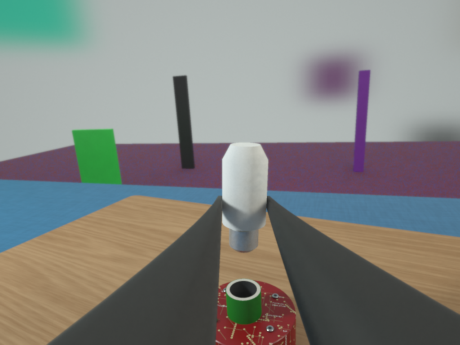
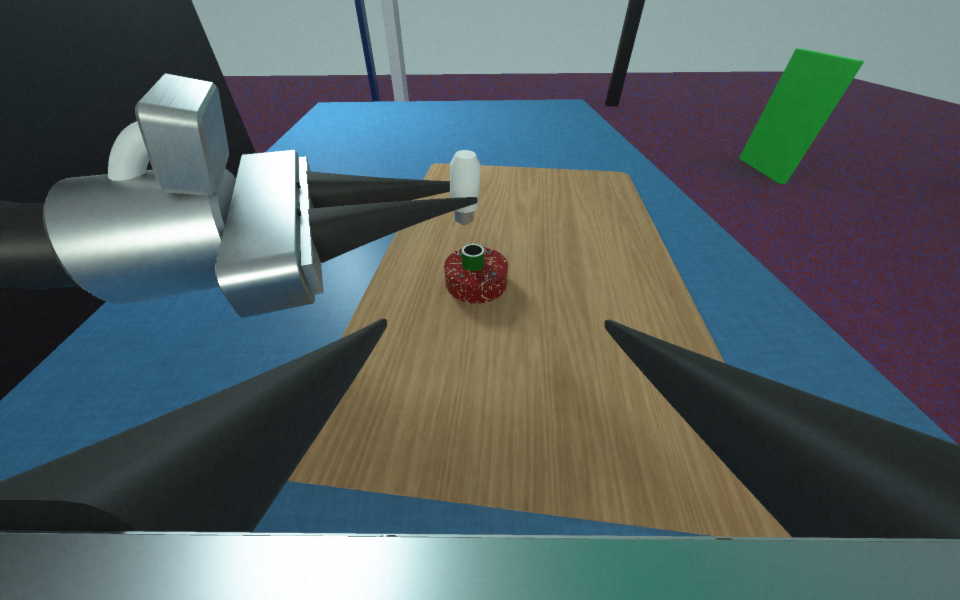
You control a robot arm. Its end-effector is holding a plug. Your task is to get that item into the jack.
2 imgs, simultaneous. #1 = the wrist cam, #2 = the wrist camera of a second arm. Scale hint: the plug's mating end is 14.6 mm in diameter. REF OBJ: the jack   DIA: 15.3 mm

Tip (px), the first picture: (243, 247)
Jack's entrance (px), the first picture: (243, 289)
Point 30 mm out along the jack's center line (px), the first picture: (240, 240)
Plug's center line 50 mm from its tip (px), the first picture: (245, 149)
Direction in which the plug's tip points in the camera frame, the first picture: [0.00, 0.97, 0.25]
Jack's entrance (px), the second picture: (473, 250)
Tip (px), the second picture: (463, 221)
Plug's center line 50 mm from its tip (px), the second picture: (465, 157)
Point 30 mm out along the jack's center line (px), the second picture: (472, 218)
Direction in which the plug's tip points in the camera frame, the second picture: [-0.04, 0.70, 0.71]
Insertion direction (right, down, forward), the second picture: [0.00, 0.73, 0.68]
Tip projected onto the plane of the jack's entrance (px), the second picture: (464, 252)
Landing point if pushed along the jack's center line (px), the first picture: (245, 298)
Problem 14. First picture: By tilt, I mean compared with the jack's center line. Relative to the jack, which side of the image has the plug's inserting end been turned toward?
Left
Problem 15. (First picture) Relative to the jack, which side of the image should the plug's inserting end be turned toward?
Right
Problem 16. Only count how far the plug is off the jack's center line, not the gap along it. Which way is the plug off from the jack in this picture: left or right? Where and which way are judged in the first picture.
right
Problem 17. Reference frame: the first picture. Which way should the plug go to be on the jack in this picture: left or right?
left
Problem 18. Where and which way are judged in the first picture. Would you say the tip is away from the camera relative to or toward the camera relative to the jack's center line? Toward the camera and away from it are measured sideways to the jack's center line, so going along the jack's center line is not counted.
Toward
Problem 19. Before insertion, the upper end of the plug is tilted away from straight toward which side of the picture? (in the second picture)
Right
